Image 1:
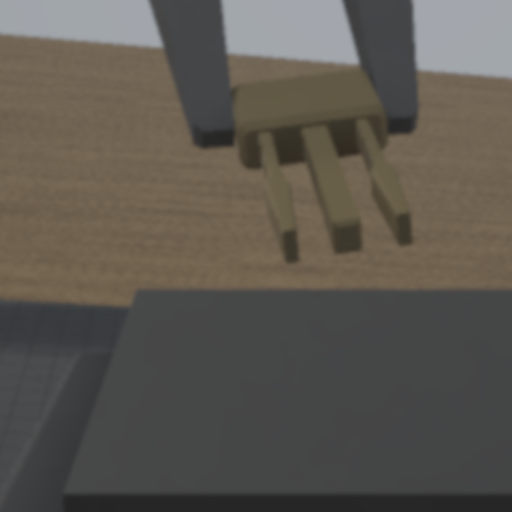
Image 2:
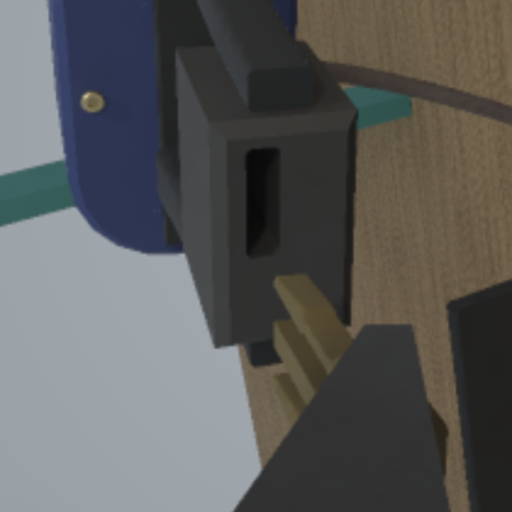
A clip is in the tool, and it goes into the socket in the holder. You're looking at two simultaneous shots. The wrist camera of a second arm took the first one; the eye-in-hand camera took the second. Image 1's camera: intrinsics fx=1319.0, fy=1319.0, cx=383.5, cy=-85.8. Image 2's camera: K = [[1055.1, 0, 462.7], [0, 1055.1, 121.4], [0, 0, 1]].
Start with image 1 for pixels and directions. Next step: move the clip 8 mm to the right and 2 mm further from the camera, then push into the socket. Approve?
Not yet. That move goes the wrong way. Swing the clip's tail end 10.5 degrees to the right, pivoting on its leading end. Turn it 3.9 degrees anticlockwise, as seen from its tail end. Shift the clip 8 mm to the left and 2 mm further from the camera. Then slide it straight in.
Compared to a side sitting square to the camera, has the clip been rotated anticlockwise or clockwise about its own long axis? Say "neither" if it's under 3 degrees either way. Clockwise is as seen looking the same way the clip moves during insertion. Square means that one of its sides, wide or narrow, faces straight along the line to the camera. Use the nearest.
Anticlockwise
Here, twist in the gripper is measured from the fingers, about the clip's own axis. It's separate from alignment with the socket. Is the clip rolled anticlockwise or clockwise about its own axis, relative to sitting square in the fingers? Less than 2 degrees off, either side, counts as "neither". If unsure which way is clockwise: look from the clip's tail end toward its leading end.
Clockwise
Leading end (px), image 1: (348, 238)
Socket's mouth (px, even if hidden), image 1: (266, 342)
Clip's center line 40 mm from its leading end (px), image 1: (304, 111)
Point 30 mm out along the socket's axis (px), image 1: (287, 209)
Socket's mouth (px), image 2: (263, 203)
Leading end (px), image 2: (289, 330)
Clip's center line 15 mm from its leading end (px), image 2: (319, 381)
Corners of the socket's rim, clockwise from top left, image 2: (245, 149), (280, 146), (280, 254), (246, 259)
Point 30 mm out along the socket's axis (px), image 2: (318, 319)
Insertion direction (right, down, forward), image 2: [-0.38, -0.39, 0.84]
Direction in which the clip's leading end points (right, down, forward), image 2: [-0.38, -0.21, 0.90]
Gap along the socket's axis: 20 mm
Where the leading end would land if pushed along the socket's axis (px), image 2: (256, 252)
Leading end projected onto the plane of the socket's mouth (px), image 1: (343, 332)
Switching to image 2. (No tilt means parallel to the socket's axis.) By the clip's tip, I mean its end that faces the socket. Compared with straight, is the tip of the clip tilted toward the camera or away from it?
The tip is tilted 10.0° away from the camera.
